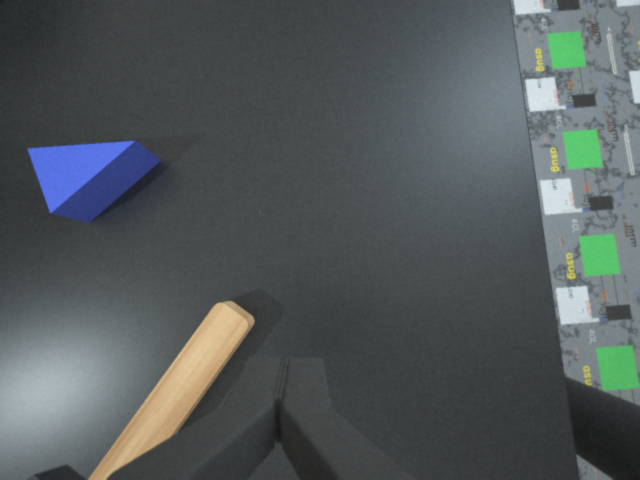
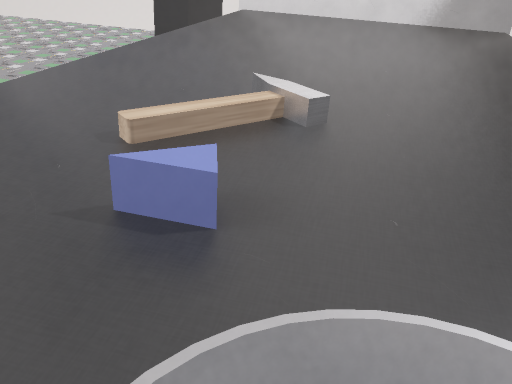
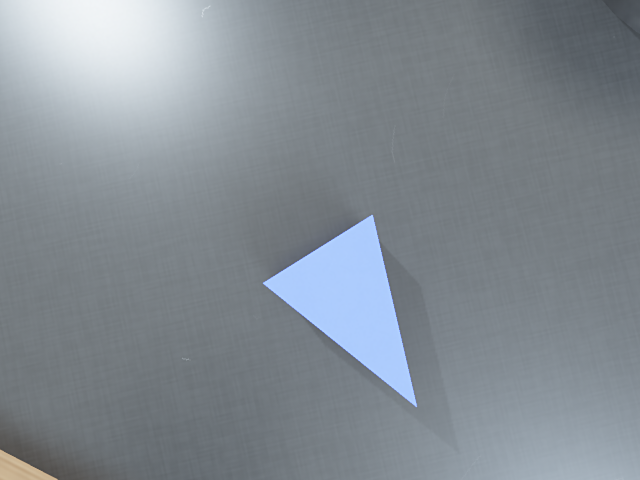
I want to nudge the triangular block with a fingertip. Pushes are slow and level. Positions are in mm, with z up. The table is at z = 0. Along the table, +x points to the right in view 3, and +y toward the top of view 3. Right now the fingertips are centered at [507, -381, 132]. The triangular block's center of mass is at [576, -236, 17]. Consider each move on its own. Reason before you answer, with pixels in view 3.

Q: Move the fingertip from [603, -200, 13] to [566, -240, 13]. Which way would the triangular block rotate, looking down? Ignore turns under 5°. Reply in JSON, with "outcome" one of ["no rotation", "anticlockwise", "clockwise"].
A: Center of mass: [347, 297]
Path: [422, 197] to [319, 308]
Looking along the push, its line passes 4 mm right of the center of mass.
The fingertip meets that side 34° from head-on, so it slides along it, and the force ends up right of the center of mass.
That turns it counterclockwise.
Answer: {"outcome": "anticlockwise"}

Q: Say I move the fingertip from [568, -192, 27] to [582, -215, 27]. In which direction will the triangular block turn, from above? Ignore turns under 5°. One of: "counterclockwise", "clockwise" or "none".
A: Center of mass: [347, 297]
Path: [324, 169] to [366, 236]
Looking along the push, its line passes 16 mm left of the center of mass.
Pushing on the left turns it clockwise.
Answer: clockwise

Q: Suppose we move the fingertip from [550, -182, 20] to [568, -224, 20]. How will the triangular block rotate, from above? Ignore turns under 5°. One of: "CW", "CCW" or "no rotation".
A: Center of mass: [347, 297]
Path: [274, 144] to [323, 263]
Looking along the push, its line passes 3 mm right of the center of mass.
That leaves almost no lever to turn it.
Answer: no rotation
